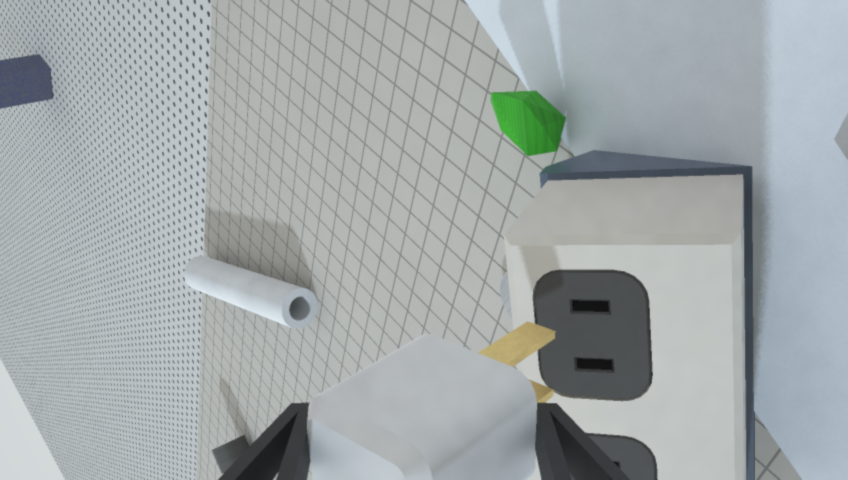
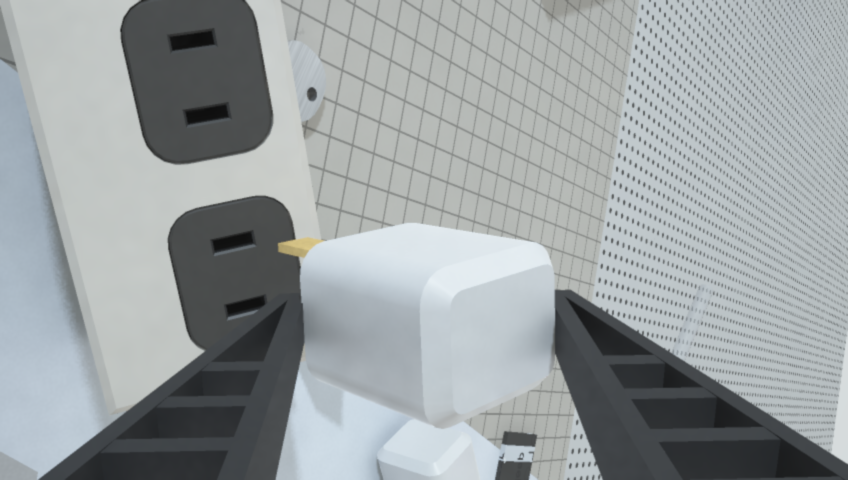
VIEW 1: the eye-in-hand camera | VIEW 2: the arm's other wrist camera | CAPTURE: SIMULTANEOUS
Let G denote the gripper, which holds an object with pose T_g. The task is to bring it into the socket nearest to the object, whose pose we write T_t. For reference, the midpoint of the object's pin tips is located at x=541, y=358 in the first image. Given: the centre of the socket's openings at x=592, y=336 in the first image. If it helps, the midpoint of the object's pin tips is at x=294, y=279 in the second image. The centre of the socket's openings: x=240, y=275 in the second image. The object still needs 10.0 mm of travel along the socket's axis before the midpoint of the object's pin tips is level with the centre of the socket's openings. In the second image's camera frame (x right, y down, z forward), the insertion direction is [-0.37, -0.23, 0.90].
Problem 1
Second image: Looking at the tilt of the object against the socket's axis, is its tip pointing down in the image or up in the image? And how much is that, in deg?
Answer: down, 3 degrees
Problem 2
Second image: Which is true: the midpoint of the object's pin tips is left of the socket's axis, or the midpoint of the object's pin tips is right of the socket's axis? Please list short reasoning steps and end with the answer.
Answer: Tip at x=294, y=279, socket at x=240, y=275
Gap along the axis ≈ 10.0 mm
Pushed straight in, it lands at x=282, y=264
Its miss has a component of 42.4 px right
Scale that way ≈ 5.38 px/mm
Offset = 42.4 / 5.38 = 7.9 mm
=> right
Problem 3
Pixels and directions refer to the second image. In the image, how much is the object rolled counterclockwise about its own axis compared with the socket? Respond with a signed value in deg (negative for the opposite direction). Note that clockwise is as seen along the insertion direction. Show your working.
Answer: Across its tip, its midline runs from x=291, y=239 to x=297, y=317
Matched to the socket, that would run from x=287, y=241 to x=301, y=315
So it's rolled about 7° clockwise
=> -7
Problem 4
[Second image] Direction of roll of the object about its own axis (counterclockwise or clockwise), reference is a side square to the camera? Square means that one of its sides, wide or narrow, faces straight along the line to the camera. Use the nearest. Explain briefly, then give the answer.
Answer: Across its tip, its midline runs from x=291, y=239 to x=297, y=317
Square to the camera, that would run from x=305, y=240 to x=283, y=317
So it's rolled about 24° counterclockwise
=> counterclockwise
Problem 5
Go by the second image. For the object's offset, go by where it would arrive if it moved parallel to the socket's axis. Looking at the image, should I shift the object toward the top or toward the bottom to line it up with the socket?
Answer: Shift it toward the bottom of the image.
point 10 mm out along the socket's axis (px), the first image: x=583, y=358
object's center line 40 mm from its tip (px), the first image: x=397, y=458
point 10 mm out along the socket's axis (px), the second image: x=250, y=290
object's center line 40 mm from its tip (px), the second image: x=457, y=323
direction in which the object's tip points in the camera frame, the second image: [-0.69, -0.13, 0.71]
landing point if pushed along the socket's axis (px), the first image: x=552, y=335
